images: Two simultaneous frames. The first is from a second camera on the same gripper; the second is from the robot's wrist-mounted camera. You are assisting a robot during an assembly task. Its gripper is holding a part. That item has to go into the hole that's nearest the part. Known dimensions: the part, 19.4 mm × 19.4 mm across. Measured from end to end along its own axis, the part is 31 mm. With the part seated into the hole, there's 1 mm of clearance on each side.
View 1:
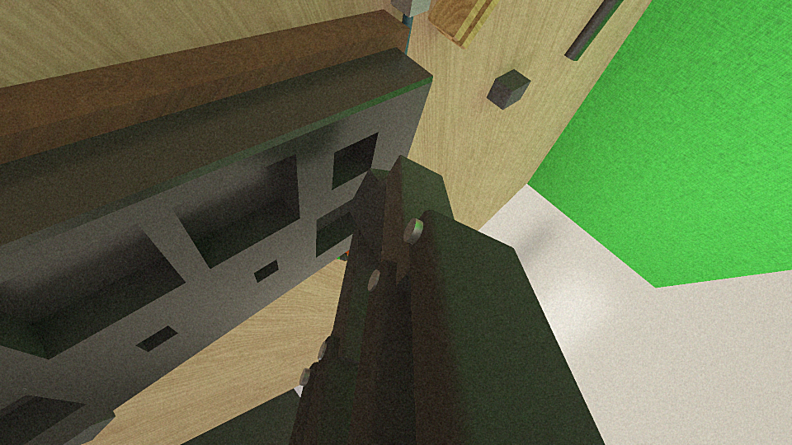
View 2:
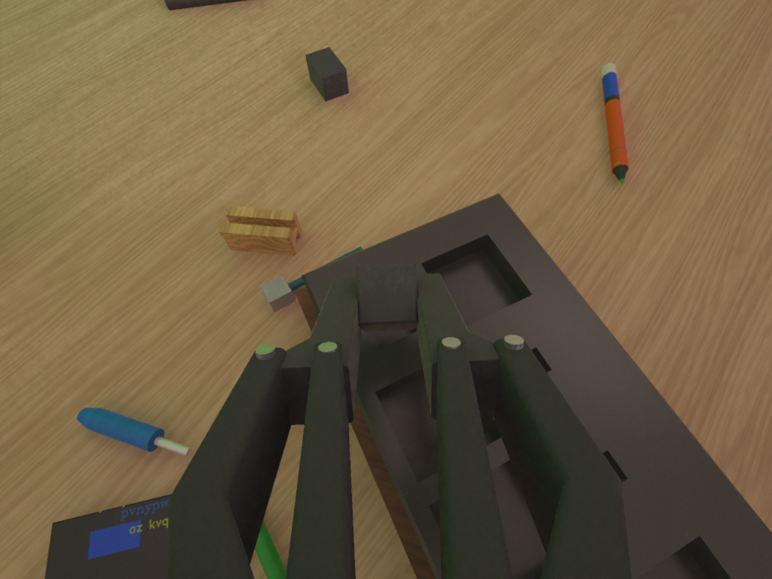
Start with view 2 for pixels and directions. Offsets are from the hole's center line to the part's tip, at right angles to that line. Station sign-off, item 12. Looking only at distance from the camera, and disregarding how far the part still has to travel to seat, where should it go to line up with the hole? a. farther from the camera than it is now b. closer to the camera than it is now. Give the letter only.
a

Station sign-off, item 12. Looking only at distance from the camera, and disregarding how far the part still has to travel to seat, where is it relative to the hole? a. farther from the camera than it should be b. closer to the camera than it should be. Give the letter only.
b

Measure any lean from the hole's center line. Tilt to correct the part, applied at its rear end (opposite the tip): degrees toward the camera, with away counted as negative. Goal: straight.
-17.7°

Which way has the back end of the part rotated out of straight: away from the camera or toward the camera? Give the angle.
Toward the camera, 17.7°

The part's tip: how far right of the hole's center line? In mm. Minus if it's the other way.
0.6

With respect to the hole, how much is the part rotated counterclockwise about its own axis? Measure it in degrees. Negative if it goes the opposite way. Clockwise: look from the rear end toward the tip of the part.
-24.0

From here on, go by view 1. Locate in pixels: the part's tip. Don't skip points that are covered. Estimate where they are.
(377, 189)

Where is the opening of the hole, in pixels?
(354, 161)

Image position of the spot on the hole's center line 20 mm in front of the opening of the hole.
(387, 194)

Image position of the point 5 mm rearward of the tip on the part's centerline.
(383, 198)

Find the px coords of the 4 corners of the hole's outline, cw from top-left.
(334, 152), (378, 131), (370, 169), (331, 190)

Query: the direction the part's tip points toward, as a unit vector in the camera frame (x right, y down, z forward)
[-0.48, -0.71, 0.52]

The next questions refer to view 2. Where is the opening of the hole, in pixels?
(387, 318)

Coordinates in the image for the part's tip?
(388, 306)

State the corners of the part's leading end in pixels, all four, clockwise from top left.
(365, 285), (409, 283), (411, 327), (366, 329)

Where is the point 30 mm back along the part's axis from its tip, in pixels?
(387, 294)

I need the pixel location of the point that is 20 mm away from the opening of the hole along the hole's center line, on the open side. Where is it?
(386, 298)

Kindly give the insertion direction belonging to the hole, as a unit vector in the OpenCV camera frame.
[0.02, 0.46, 0.89]

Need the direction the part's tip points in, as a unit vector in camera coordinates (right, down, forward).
[0.02, 0.17, 0.99]

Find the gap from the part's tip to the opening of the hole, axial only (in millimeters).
15.9 mm

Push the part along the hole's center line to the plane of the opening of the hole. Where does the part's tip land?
(389, 321)

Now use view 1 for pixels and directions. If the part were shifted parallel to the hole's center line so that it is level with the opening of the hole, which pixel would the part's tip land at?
(351, 163)
